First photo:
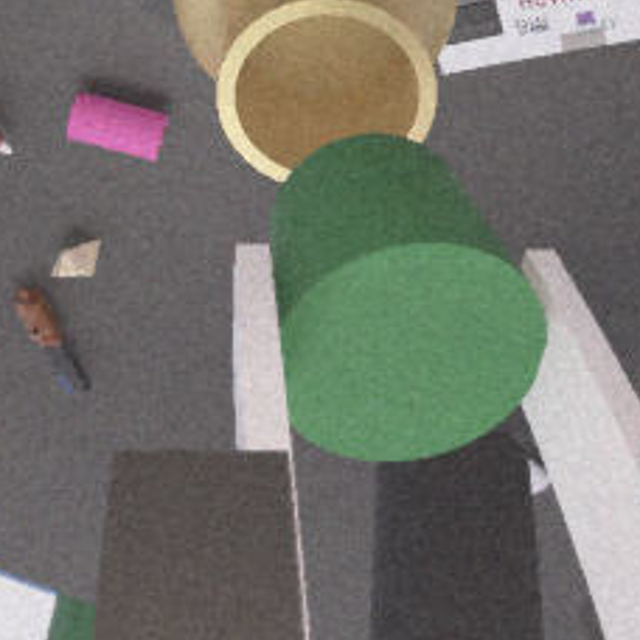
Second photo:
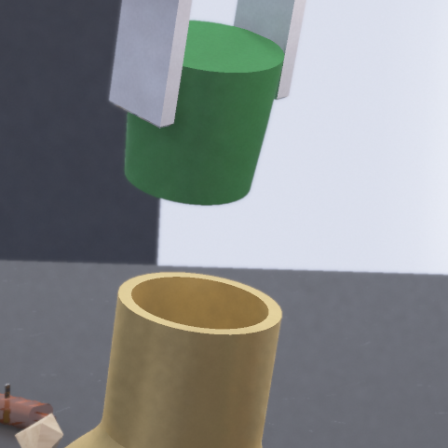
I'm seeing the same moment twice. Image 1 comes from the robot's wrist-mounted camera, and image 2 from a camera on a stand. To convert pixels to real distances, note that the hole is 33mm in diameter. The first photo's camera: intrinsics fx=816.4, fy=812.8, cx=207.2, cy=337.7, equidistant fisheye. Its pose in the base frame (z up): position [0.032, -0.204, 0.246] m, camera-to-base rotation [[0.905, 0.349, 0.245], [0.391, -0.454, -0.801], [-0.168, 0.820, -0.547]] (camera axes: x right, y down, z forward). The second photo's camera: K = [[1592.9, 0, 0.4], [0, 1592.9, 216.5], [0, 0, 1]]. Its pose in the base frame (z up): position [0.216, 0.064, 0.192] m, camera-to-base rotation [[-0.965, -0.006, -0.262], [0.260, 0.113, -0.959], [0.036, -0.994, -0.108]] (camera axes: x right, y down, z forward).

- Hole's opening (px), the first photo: x=327, y=99
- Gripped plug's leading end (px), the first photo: x=368, y=221
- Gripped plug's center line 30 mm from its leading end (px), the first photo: x=407, y=349
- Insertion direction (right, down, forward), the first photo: [0.08, -0.70, 0.71]
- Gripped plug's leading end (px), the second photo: x=187, y=178
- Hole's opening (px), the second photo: x=199, y=301
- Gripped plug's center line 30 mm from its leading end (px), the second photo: x=206, y=57
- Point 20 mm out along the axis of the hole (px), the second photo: x=211, y=223
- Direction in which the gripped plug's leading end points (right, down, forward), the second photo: [-0.09, 0.90, 0.43]
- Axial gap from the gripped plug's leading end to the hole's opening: 30.5 mm
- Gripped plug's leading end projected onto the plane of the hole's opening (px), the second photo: x=170, y=299
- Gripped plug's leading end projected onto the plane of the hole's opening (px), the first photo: x=355, y=123
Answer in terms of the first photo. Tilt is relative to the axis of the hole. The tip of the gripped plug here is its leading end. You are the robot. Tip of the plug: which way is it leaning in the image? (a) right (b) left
b
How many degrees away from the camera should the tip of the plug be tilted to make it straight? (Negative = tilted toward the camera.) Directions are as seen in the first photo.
-5°
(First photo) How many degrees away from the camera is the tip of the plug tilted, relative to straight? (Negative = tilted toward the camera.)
5°
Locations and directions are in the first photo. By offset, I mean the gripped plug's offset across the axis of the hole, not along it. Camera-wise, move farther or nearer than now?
Nearer
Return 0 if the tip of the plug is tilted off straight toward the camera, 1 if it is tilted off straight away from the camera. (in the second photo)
1
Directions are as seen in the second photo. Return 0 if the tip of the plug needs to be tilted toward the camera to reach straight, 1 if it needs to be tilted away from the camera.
0
